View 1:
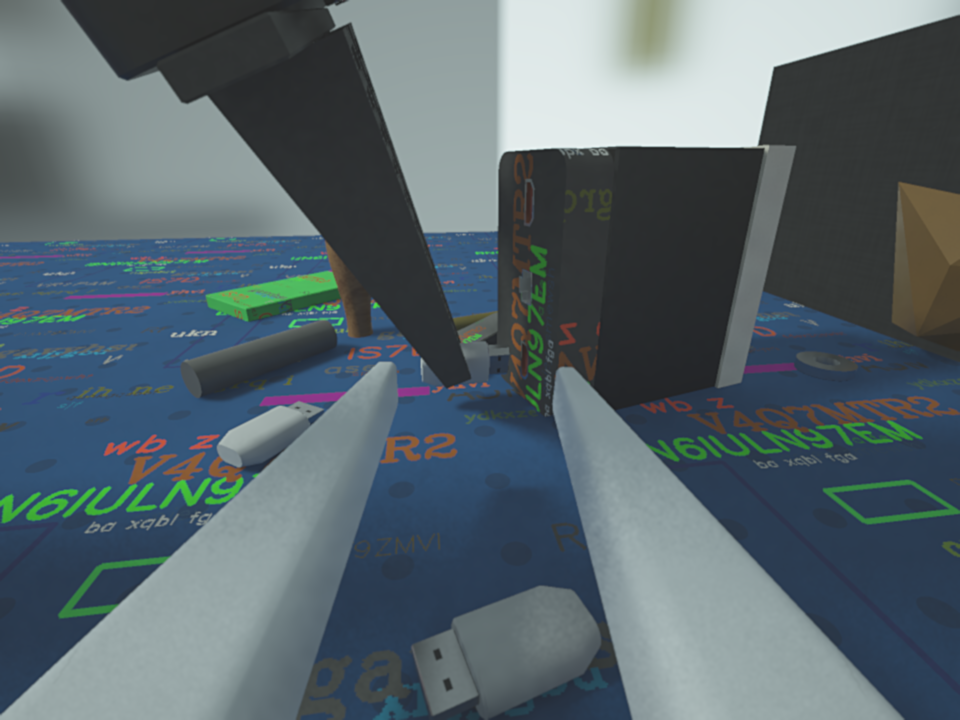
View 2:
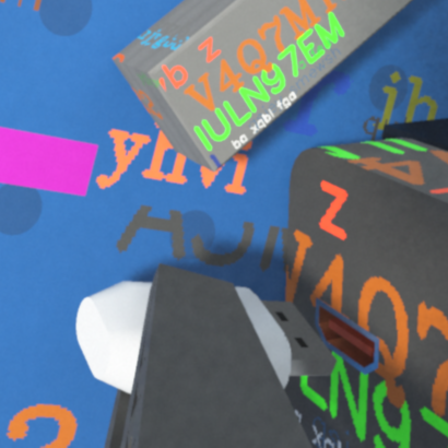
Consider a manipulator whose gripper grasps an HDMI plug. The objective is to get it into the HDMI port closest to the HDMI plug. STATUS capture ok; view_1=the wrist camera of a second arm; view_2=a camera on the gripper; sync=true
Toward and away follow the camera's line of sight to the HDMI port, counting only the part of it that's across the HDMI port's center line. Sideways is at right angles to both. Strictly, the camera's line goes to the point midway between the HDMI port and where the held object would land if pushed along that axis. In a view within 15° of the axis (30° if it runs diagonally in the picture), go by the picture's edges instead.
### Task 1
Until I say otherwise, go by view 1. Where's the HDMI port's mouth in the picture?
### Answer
x=524, y=361
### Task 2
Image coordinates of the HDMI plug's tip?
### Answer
x=507, y=360
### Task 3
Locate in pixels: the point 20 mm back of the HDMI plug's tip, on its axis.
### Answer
x=460, y=364
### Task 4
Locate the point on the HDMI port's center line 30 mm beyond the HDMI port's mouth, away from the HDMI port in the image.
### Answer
x=458, y=372
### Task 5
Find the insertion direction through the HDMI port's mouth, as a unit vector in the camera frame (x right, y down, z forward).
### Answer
[0.92, -0.16, 0.36]
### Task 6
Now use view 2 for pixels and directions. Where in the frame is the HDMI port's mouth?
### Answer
x=345, y=338
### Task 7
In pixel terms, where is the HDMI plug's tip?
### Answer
x=309, y=342
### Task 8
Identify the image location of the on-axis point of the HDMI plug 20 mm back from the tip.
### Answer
x=194, y=339
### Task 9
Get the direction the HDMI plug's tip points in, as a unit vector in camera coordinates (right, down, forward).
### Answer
[0.90, 0.14, 0.42]
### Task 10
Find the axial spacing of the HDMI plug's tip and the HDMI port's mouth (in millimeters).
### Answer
7.3
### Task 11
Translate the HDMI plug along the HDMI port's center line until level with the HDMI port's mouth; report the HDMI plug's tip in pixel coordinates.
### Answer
x=350, y=334
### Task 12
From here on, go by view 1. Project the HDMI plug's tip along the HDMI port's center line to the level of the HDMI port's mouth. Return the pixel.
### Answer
x=523, y=357
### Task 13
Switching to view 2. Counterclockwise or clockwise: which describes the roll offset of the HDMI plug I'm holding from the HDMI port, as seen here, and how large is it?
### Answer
Clockwise, 15°.
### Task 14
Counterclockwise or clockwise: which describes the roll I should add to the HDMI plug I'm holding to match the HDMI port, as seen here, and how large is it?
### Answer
Counterclockwise, 15°.
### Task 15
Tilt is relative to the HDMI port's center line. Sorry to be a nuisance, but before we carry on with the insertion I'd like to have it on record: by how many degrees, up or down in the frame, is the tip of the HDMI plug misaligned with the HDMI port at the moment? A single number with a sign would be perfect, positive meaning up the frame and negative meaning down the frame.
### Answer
-10°
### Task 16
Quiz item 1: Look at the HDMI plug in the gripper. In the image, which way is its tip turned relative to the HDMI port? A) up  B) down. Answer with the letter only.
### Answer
B
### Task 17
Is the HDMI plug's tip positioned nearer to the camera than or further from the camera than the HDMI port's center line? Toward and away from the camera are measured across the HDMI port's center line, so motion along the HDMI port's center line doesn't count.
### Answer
Nearer
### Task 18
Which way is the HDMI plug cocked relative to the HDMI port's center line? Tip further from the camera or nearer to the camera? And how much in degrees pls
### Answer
6° further
